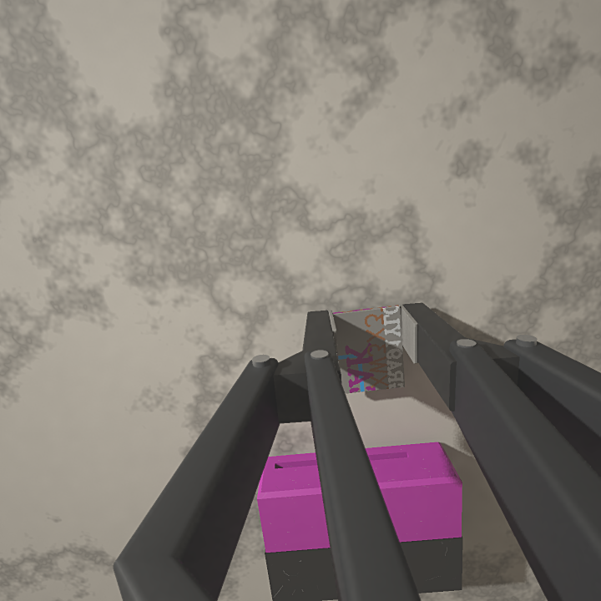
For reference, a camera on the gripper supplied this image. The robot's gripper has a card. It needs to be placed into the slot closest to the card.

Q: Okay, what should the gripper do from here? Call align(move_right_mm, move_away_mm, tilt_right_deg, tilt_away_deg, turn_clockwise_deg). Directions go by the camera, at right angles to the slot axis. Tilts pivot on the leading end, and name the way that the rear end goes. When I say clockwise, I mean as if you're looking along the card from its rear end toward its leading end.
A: align(0.1, -0.4, 2, -1, 0)
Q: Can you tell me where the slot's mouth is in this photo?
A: (376, 457)
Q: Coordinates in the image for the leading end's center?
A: (372, 389)
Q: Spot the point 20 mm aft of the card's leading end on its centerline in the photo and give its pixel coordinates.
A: (368, 340)
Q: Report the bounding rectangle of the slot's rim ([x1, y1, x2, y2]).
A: [344, 451, 409, 462]
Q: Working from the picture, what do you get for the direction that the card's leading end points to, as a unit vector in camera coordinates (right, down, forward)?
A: [0.13, 0.96, 0.26]
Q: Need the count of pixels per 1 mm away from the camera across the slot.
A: 1.7
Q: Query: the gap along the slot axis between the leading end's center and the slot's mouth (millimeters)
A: 30 mm
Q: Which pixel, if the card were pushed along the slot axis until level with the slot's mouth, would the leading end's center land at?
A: (376, 456)
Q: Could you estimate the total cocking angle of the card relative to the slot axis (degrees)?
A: 1.8°
